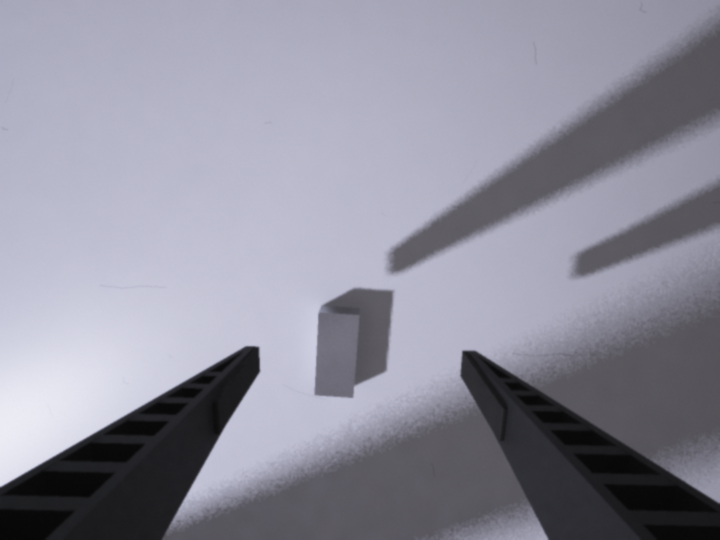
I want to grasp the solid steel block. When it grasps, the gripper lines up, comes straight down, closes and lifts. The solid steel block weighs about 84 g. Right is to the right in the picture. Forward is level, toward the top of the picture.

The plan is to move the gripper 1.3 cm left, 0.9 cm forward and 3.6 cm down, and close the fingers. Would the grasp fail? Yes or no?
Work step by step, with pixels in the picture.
Open fingertips: (256, 311) and (416, 314)
Their height above the table: 0.3 cm
Way in: clear.
The fingers overlap it by 0.8 cm from their tips.
Width at the pads: 2.0 cm
Once gripped, the pads press on it head-on.
Weight: about 84 g
Center of mass: (337, 351), 2.0 cm horizontally from the middle of where it's gripped
The pads can hold that.
Answer: No

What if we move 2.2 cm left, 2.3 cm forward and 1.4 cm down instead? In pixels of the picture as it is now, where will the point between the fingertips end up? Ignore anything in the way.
(312, 298)

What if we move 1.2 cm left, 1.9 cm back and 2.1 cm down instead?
(335, 377)

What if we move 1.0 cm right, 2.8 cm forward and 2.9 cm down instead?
(381, 279)

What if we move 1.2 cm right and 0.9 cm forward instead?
(388, 341)

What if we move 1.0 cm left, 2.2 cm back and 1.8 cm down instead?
(340, 384)

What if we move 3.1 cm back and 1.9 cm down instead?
(360, 402)
